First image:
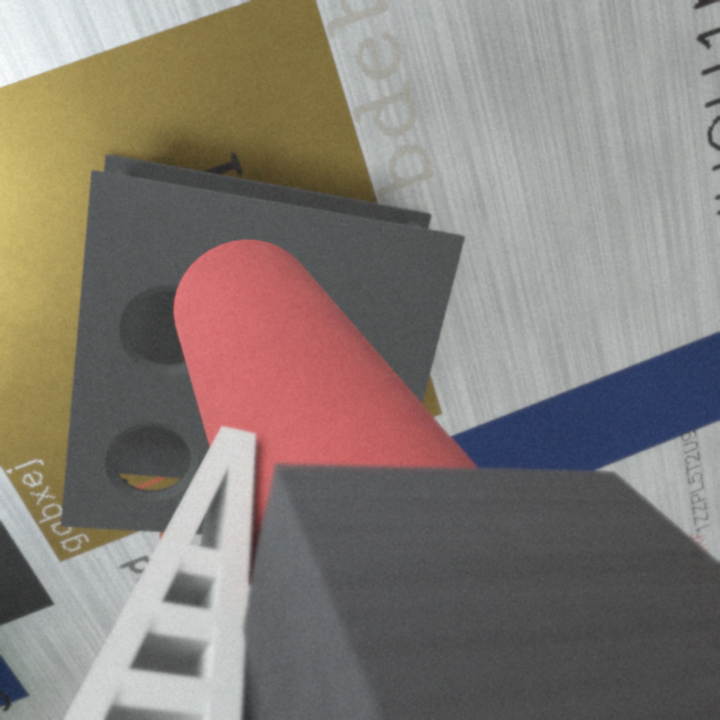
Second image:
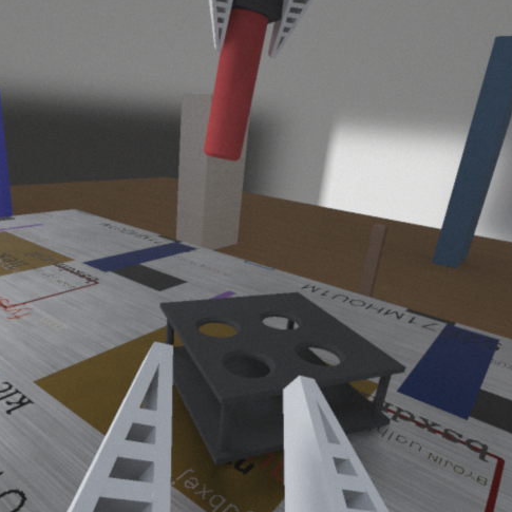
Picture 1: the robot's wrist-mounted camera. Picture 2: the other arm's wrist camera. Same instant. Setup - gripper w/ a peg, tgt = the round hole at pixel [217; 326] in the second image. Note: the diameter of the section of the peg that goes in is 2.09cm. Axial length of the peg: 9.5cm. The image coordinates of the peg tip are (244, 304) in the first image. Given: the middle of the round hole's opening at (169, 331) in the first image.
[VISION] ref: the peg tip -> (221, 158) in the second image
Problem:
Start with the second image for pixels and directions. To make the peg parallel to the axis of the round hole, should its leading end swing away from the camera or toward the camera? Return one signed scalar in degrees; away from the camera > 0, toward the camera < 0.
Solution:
2
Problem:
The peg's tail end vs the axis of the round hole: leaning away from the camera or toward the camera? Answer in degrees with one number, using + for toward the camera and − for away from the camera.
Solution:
-2
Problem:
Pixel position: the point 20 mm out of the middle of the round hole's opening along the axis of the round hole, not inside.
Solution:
(220, 292)
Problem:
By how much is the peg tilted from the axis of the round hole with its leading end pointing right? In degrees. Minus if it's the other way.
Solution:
-7
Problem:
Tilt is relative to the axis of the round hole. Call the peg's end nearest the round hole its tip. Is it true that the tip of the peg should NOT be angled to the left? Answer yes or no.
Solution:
yes
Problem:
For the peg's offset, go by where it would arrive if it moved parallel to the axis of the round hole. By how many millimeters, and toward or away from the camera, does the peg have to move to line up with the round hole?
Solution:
36.8 mm toward the camera.
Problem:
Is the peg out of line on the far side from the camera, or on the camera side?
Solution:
On the far side from the camera, 36.8 mm.
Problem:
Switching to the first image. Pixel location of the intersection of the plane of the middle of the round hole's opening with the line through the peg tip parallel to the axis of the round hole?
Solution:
(223, 202)
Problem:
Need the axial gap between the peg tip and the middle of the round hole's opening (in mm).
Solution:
85.7 mm
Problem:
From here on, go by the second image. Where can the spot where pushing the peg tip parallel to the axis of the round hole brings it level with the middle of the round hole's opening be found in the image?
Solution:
(210, 300)
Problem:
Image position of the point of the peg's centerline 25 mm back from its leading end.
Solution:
(230, 109)
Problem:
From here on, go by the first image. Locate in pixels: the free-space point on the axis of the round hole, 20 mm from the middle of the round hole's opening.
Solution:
(166, 358)
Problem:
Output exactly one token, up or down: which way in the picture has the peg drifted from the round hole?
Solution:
up
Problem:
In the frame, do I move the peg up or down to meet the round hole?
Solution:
down
